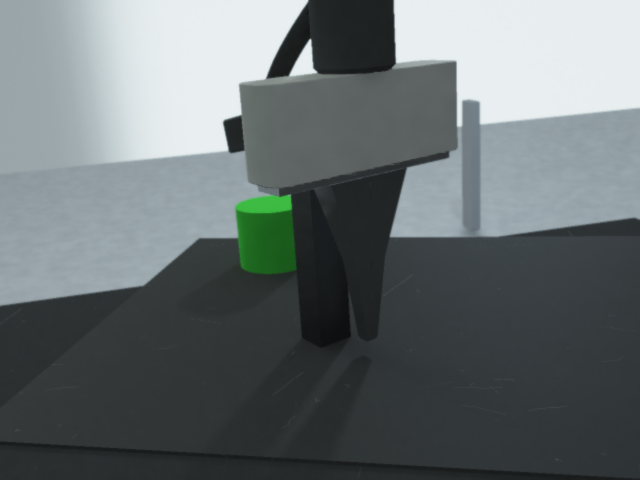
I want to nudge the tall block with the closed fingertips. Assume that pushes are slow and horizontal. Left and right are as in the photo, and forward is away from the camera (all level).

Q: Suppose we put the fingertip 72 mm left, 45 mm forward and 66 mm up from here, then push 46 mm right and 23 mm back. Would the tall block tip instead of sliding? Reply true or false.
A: true
